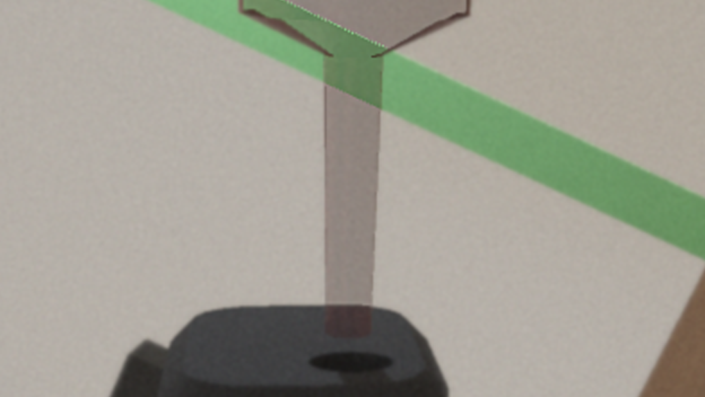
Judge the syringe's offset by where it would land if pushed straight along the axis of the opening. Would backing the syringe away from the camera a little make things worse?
Yes
